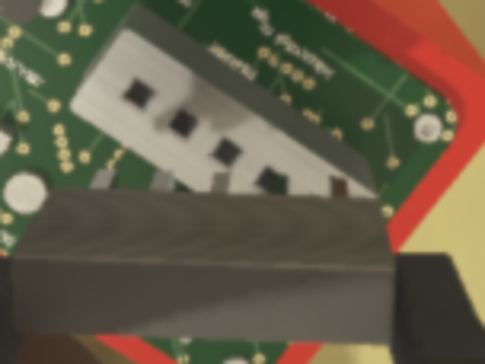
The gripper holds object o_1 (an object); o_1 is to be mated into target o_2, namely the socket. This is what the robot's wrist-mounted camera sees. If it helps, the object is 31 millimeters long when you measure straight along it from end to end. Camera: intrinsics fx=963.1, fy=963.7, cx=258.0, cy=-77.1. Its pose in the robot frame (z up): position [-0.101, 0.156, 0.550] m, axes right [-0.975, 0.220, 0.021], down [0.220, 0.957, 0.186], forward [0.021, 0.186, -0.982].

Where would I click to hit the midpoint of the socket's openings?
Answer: (227, 154)

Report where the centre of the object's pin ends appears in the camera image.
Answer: (222, 180)

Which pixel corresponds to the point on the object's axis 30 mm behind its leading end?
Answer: (203, 294)

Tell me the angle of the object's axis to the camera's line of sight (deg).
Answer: 24°

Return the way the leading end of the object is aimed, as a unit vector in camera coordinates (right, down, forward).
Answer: [0.03, -0.15, 0.99]

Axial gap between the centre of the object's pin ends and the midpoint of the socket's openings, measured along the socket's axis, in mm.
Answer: 10.7 mm

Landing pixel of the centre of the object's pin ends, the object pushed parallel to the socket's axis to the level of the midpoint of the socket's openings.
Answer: (223, 148)

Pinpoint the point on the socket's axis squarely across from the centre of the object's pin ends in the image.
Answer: (226, 186)

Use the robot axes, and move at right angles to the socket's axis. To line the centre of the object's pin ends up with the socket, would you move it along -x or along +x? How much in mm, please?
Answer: -x, 0.3 mm

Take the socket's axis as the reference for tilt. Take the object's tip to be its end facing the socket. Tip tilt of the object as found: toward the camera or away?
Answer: As found, the tip is tilted 2° away from the camera.

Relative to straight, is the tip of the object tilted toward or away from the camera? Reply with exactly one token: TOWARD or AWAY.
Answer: AWAY

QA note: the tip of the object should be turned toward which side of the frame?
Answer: Left

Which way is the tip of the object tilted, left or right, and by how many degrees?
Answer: Right, 3 degrees

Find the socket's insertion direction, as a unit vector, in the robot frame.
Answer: [0.00, 0.00, -1.00]

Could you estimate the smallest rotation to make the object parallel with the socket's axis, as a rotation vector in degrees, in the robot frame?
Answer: [-3, -2, 0]

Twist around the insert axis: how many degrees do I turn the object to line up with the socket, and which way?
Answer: 35°, clockwise

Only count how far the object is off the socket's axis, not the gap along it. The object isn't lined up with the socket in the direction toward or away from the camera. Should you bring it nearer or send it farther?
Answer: Farther

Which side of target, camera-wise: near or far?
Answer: Near.
